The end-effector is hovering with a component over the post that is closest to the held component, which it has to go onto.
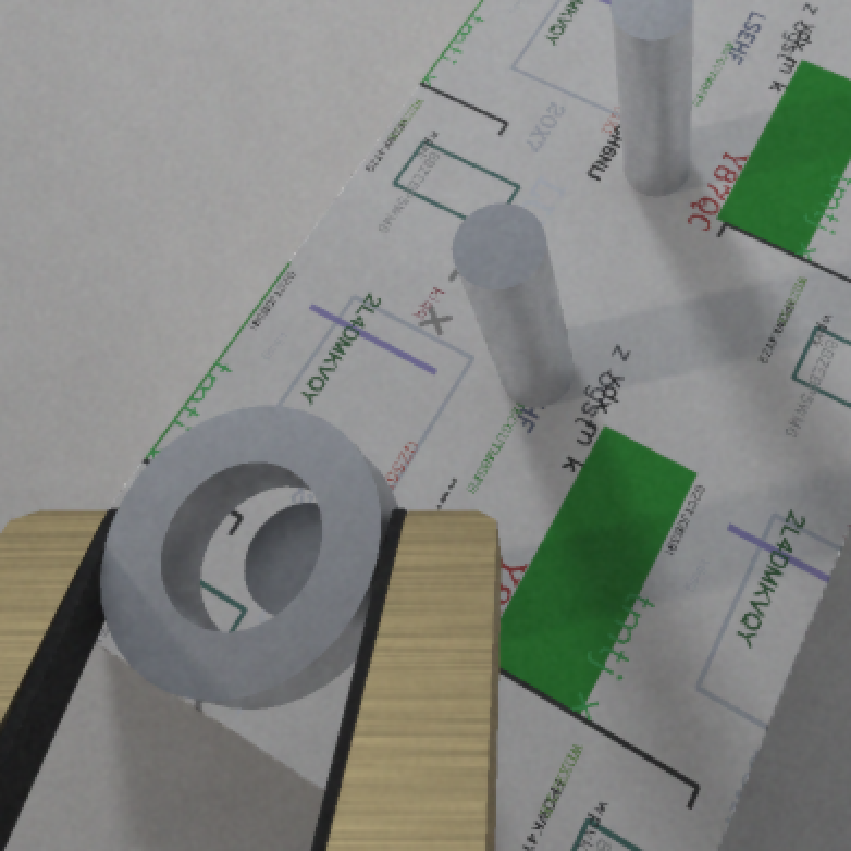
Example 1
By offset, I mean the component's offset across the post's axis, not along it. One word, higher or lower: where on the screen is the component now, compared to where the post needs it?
lower
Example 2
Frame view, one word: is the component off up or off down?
down
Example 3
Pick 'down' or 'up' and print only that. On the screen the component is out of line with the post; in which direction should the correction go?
up
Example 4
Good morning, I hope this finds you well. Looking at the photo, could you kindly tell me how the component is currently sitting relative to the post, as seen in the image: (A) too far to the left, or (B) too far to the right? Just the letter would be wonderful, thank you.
A
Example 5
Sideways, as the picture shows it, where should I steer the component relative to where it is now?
Further right
